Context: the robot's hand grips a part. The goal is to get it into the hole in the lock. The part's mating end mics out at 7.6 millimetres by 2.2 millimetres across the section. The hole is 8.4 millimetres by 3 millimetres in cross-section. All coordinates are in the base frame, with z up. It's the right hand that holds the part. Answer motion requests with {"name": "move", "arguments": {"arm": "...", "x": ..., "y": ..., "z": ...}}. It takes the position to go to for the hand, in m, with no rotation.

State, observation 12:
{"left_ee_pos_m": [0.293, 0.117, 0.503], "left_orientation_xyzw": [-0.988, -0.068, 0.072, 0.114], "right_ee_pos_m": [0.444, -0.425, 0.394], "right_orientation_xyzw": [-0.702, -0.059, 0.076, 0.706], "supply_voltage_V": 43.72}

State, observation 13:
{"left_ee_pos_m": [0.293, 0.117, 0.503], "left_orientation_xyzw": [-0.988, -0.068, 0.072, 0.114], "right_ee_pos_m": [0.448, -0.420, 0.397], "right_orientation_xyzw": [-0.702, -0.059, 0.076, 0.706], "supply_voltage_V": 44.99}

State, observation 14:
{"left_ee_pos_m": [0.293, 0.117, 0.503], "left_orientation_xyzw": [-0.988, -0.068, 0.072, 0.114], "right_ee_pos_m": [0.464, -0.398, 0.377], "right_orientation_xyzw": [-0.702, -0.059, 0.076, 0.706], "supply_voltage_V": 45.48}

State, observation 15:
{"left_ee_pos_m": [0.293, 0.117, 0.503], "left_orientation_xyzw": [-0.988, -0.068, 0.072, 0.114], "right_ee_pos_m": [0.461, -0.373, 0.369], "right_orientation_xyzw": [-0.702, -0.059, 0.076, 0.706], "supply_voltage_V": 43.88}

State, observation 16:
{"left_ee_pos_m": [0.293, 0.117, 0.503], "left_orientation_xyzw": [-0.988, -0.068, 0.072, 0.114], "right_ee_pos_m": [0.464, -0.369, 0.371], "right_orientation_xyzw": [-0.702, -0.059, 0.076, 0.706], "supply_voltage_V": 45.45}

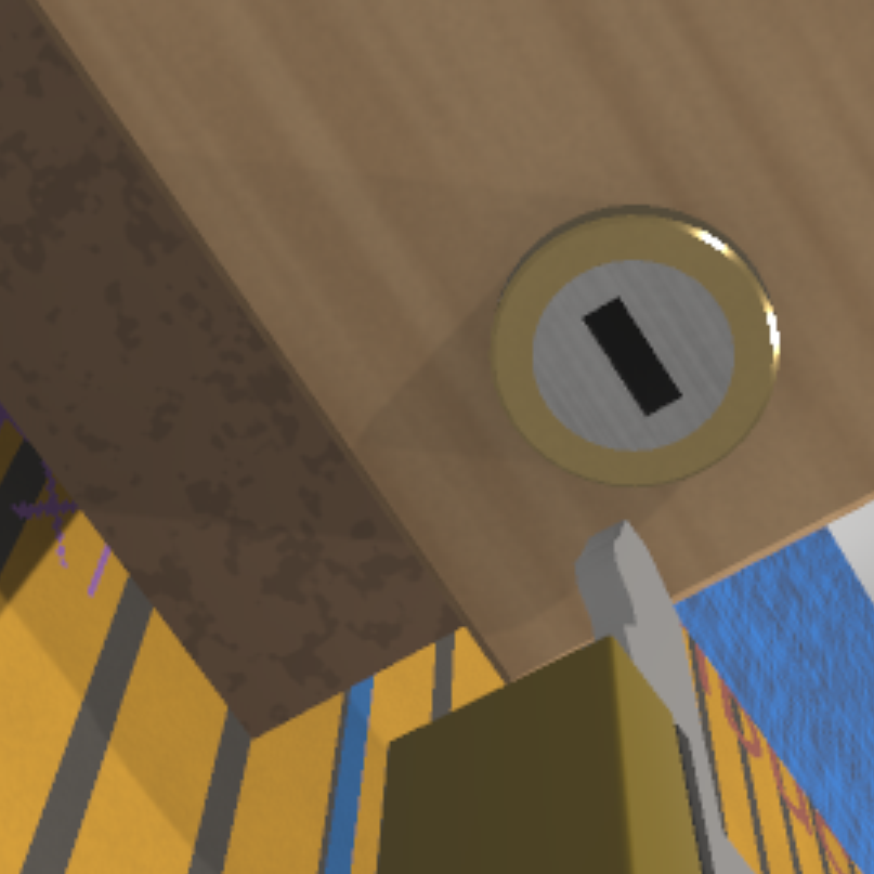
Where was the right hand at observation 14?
[0.464, -0.398, 0.377]
